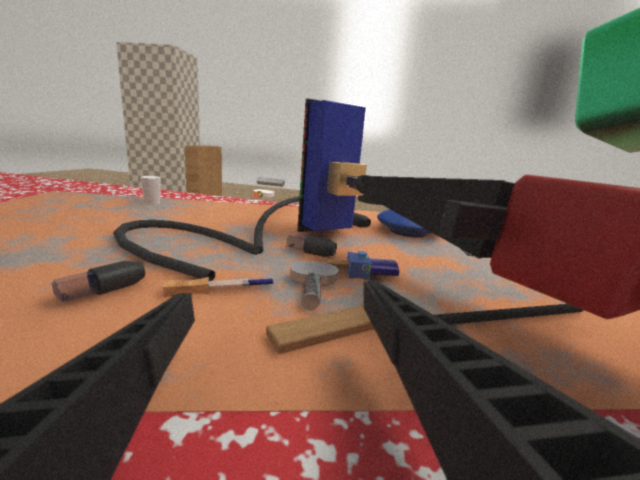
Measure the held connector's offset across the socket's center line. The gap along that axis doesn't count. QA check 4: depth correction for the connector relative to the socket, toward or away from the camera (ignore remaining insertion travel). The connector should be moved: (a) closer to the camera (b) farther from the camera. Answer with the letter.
b
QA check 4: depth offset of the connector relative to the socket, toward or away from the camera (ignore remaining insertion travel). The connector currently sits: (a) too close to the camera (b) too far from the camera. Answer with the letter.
a
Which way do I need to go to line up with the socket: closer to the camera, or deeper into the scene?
Deeper into the scene.
